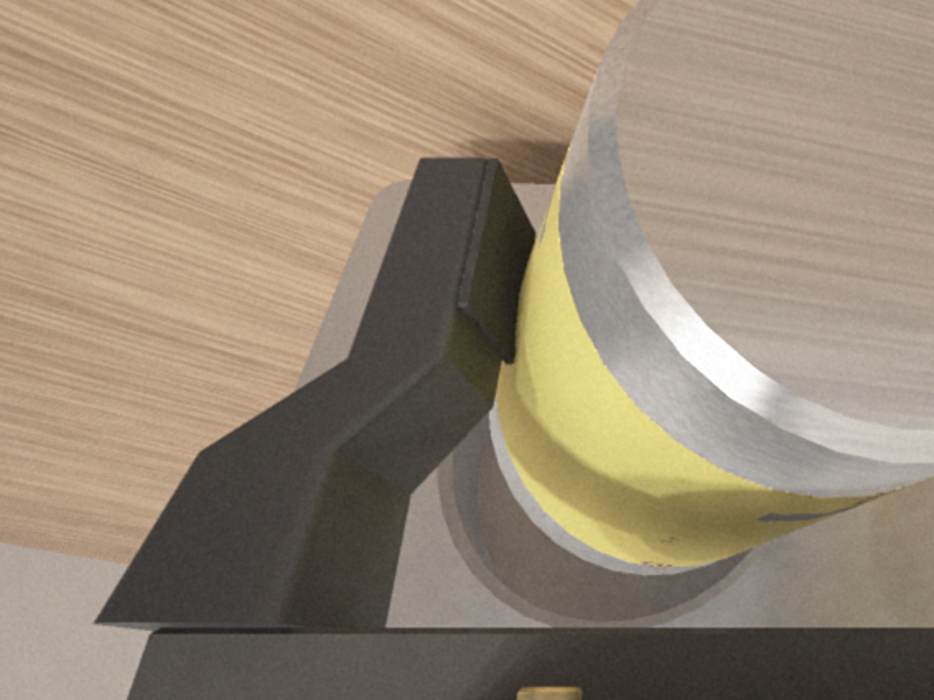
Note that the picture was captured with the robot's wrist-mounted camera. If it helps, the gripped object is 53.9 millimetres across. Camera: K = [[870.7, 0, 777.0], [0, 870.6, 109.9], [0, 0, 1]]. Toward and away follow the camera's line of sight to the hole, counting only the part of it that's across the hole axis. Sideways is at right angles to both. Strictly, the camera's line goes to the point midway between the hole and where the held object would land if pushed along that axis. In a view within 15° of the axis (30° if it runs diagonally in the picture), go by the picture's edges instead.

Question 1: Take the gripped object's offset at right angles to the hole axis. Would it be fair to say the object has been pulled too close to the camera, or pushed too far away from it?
pulled
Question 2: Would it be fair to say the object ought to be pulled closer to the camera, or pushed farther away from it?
pushed
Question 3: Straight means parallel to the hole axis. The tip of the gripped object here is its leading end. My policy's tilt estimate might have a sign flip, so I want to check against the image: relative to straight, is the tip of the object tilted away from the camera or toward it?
The tip is tilted away from the camera.
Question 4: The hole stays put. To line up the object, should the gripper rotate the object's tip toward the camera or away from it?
Rotate the tip 13° toward the camera.
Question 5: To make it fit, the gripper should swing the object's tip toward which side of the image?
Right
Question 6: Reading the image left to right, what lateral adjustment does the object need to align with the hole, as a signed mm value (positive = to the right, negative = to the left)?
-6.4 mm
